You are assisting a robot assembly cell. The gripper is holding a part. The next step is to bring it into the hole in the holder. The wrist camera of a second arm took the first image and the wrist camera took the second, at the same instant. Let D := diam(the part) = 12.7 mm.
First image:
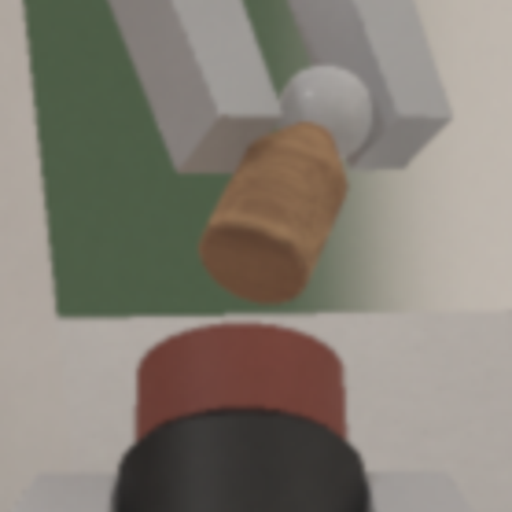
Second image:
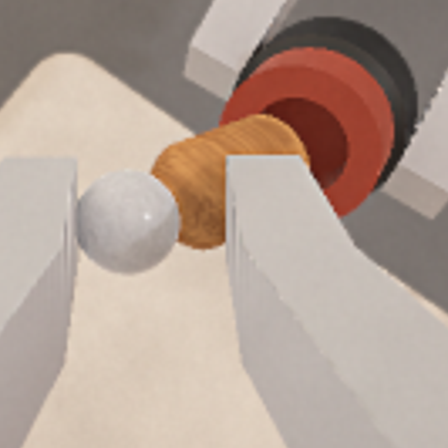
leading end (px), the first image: [251, 266]
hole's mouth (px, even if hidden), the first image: [240, 377]
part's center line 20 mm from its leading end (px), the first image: [308, 148]
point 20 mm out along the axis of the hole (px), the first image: [239, 223]
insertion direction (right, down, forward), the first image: [0.00, 0.86, -0.51]
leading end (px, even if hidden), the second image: [269, 165]
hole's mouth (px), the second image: [298, 146]
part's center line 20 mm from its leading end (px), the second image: [164, 207]
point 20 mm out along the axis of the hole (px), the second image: [260, 198]
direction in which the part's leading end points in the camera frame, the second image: [0.67, -0.14, 0.73]
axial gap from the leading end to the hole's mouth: 13.2 mm
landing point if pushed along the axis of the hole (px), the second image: [293, 132]
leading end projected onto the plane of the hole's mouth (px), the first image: [253, 370]
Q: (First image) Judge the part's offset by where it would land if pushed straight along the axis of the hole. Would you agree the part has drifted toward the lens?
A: Yes
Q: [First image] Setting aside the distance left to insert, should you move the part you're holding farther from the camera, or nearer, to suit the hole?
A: Farther
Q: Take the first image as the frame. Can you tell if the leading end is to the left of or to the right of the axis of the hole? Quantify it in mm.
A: 1.4 mm right
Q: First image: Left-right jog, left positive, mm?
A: 1.4 mm
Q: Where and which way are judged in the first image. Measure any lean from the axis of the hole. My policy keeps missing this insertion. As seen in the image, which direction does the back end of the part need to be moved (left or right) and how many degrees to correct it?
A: Left, 20 degrees
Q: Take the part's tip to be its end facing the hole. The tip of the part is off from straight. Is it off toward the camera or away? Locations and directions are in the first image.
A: toward
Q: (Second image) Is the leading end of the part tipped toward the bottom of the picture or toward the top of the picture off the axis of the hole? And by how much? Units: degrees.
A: 1° down
